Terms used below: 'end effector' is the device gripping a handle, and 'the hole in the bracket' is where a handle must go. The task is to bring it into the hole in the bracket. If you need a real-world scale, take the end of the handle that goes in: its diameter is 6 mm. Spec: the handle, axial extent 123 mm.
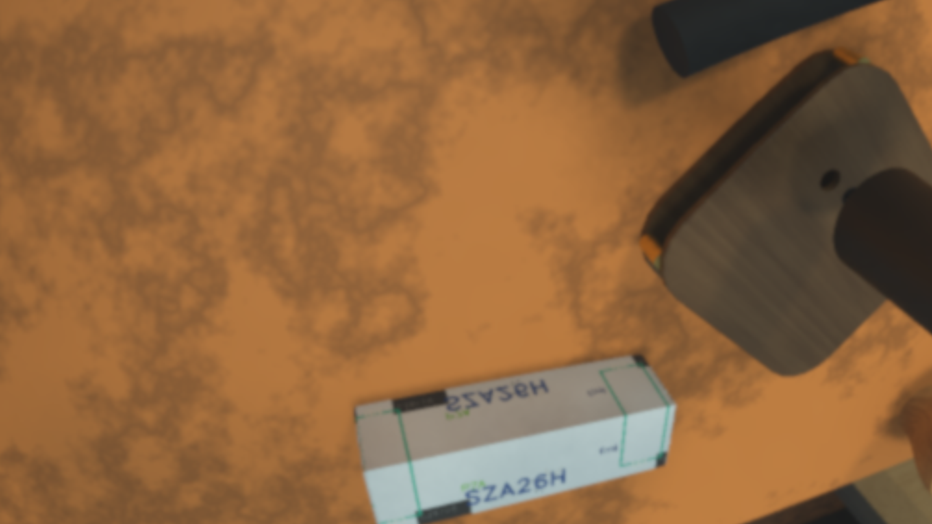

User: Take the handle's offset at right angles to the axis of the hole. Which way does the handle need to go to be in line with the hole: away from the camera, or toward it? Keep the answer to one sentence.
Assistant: It needs to go away from the camera.
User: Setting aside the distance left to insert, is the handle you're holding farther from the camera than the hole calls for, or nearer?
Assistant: Nearer
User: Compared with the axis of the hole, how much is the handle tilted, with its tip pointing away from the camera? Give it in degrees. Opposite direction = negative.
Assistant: 0
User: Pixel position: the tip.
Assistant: (850, 196)
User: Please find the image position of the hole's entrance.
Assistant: (830, 180)
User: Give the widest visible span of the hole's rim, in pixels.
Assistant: 25
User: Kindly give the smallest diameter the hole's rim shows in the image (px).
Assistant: 18
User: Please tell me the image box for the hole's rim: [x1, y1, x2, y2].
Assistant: [820, 169, 840, 191]
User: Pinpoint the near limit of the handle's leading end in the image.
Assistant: (844, 192)
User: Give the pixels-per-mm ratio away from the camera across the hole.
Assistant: 2.6
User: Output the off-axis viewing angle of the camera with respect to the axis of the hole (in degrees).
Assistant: 45
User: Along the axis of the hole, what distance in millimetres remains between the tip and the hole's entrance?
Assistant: 12 mm
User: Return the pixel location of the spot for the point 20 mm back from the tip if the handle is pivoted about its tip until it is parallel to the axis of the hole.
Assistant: (898, 233)
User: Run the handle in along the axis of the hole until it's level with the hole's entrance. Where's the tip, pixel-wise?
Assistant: (824, 177)
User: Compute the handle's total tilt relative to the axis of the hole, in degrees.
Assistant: 0
